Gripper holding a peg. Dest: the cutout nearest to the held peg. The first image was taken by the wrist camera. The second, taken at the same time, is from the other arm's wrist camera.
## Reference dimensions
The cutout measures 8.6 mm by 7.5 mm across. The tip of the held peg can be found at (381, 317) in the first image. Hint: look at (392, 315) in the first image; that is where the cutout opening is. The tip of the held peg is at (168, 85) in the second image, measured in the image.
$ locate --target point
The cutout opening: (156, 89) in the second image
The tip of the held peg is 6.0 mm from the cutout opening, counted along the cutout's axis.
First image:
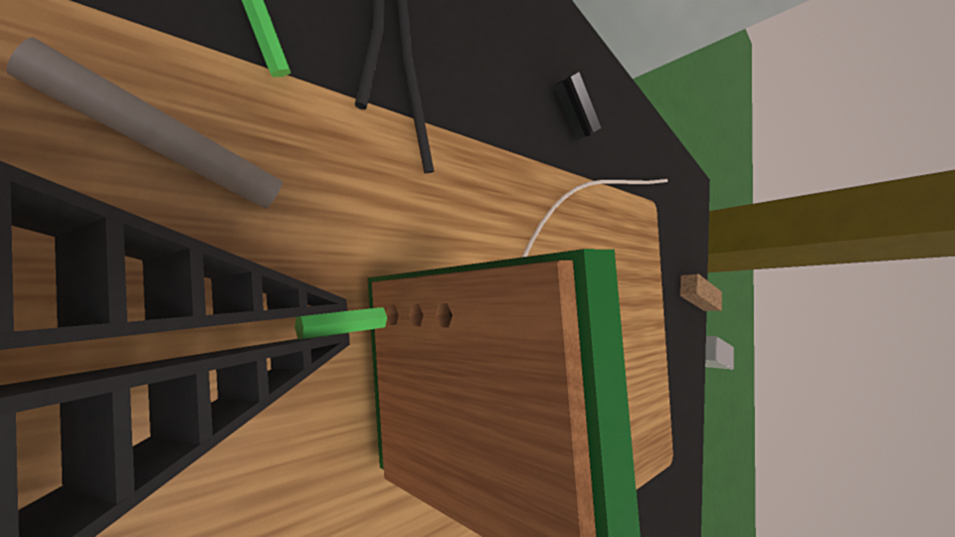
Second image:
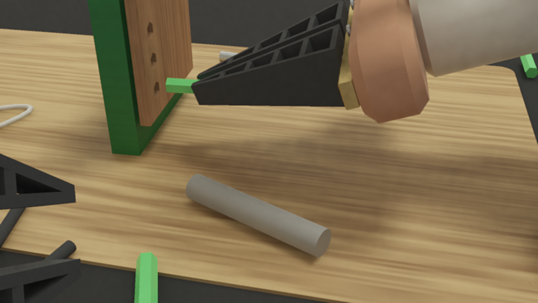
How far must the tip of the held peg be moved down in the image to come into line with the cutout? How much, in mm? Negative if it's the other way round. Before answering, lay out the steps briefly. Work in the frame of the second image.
Tip at (168, 85), cutout at (156, 89)
Gap along the axis ≈ 6.0 mm
Pushed straight in, it lands at (156, 84)
Its miss has a component of 5.0 px up in the image
Scale that way ≈ 2.01 px/mm
Offset = 5.0 / 2.01 = 2.5 mm
Answer: 2.5
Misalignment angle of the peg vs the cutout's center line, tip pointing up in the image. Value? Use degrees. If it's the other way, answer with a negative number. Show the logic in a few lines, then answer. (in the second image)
Tip at (168, 85)
10 mm back along its center line: (187, 86)
If it were straight, that would be at (187, 86)
The difference has a component of 0.0 px up in the image
At about 2.03 px/mm, that's 0.0 / 2.03 = 0.0 mm
Its tail end leans asin(0.0 / 10) = 0° that way
Answer: 0
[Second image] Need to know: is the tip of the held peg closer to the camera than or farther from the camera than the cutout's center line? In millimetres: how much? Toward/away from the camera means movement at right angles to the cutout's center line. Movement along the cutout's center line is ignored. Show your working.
The second image: tip at (168, 85), cutout at (156, 89)
The first image: tip at (381, 317), cutout at (392, 315)
Let g be the gap along the axis, d the offset away from the second image's camera, and s the offset downward in the second image
s ≈ -2.5 mm
In the second image it looks 5.4 mm out along the axis: 0.94 g + 0.33 d = 5.4
In the first image it looks 0.4 mm across the axis (down is positive): 0.88 d - 0.48 s = 0.4
Solving: g = 6.1 mm, d = -0.9 mm
Answer: 0.9 mm closer
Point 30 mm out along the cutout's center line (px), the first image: (309, 325)
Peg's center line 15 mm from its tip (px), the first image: (340, 322)
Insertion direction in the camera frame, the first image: [0.73, -0.03, 0.68]
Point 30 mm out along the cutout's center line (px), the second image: (215, 93)
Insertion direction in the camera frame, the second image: [-0.99, -0.08, 0.15]
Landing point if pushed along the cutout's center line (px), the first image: (396, 315)
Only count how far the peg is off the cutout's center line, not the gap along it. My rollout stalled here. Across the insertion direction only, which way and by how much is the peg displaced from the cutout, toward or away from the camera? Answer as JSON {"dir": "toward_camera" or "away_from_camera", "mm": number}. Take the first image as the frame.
{"dir": "toward_camera", "mm": 2.6}
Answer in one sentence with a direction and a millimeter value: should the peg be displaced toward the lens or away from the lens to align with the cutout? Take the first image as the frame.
It should be displaced 2.6 mm away from the lens.
